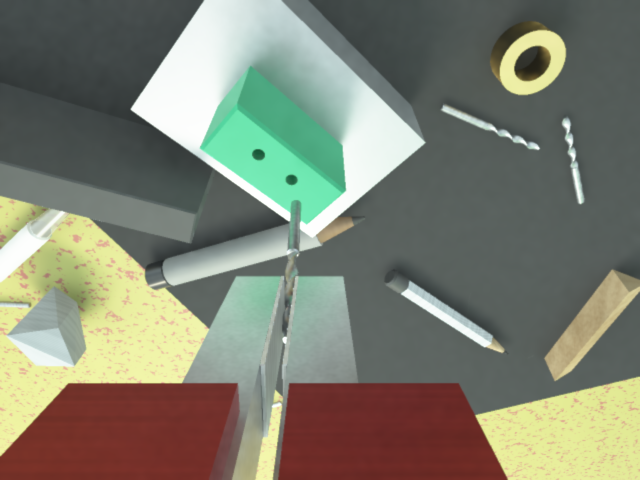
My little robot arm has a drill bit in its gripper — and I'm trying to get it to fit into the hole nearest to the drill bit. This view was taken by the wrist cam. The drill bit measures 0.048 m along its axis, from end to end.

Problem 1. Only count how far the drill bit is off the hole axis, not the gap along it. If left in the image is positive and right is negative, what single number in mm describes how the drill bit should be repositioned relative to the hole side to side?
+1.9 mm
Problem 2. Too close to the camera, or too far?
Too far.
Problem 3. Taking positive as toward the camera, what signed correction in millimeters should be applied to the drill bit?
+2.5 mm
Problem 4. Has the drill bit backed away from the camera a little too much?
Yes
